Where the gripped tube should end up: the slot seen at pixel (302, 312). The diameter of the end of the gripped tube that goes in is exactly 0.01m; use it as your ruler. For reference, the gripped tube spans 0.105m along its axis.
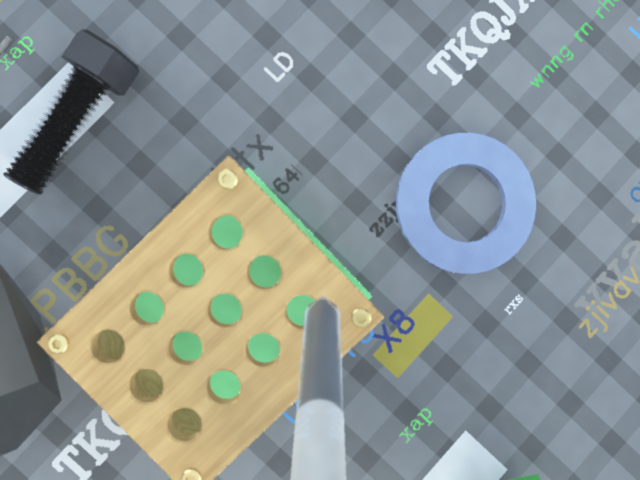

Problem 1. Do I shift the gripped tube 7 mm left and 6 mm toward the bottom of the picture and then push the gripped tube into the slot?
No. Swing the gripped tube's tail end 20° toward the top of the picture, pivoting on its leading end. Then make that move, and slide it straight in.

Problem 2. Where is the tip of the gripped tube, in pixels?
[322, 299]

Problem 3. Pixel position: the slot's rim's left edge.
[285, 312]

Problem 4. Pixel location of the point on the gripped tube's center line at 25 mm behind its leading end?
[321, 346]

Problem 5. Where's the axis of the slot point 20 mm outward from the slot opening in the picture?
[300, 324]

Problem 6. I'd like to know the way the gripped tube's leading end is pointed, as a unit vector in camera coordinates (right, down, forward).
[0.02, -0.39, 0.92]

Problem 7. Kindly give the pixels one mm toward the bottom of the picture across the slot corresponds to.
3.0

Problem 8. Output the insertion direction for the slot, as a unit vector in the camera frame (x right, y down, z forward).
[0.01, -0.04, 1.00]

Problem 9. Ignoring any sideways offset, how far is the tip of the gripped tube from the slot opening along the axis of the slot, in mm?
Can't tell exactly when looking along the axis: probably 0 to 18 mm. A side view would help.

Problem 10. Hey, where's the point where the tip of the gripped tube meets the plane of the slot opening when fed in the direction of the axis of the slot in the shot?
[322, 293]

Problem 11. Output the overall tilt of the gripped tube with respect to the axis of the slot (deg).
20
